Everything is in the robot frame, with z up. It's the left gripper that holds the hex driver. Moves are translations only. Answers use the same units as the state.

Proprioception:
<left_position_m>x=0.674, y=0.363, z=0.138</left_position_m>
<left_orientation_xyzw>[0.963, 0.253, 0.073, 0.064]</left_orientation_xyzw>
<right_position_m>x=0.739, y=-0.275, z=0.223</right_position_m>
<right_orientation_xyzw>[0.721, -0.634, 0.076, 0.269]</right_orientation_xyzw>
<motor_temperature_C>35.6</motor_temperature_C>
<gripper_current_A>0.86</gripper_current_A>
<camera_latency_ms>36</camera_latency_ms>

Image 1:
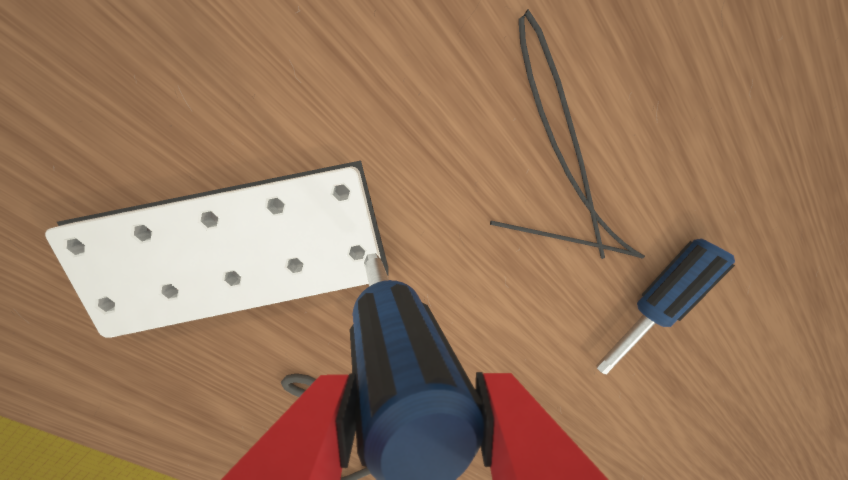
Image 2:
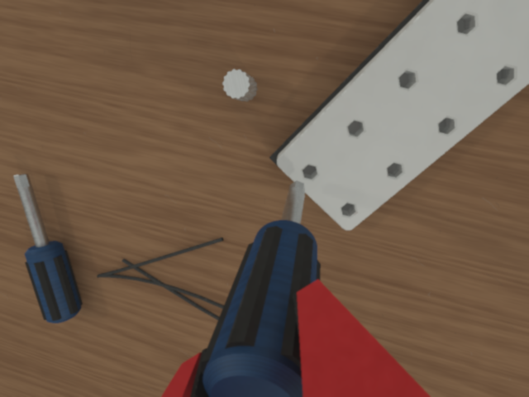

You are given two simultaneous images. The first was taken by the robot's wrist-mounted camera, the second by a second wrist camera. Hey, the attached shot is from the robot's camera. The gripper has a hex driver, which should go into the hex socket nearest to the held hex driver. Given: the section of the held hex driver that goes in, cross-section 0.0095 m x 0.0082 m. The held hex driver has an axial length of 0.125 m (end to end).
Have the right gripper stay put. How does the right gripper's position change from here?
x=0.000, y=0.000, z=0.000

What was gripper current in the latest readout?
0.86 A
